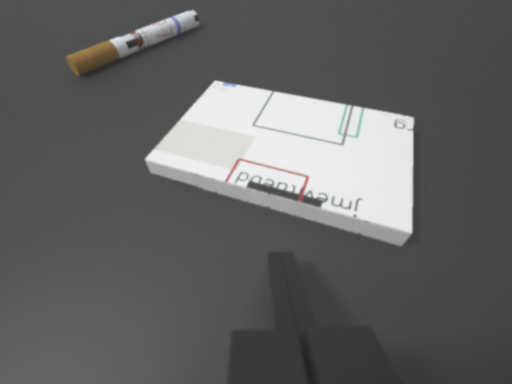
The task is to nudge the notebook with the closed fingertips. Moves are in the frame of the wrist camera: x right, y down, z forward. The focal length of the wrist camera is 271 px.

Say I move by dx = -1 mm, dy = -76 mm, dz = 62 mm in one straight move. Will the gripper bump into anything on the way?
Yes

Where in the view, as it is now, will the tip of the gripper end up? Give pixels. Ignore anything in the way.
[269, 123]

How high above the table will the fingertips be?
8 mm
